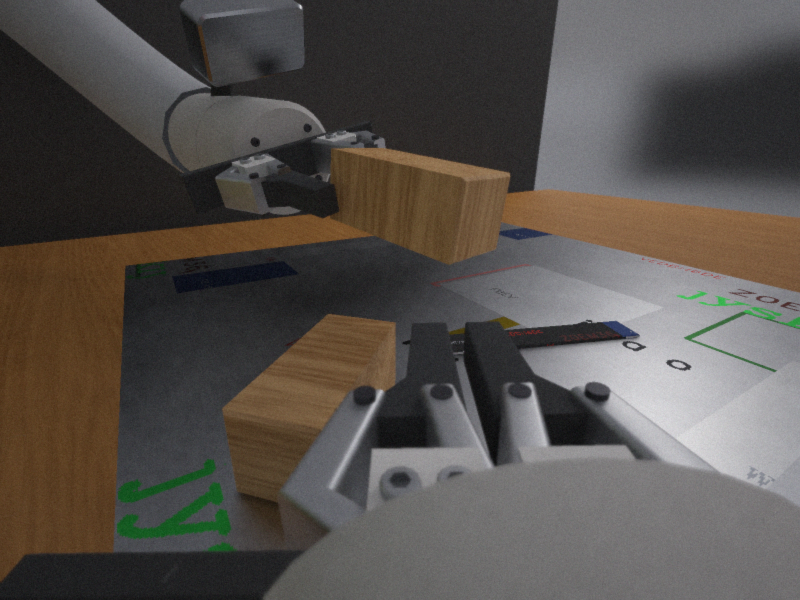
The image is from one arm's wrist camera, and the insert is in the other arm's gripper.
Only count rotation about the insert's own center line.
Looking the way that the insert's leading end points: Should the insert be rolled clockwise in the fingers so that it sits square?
Yes
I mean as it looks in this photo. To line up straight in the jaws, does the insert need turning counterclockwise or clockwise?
Counterclockwise
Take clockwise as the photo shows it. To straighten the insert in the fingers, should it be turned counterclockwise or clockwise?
Counterclockwise
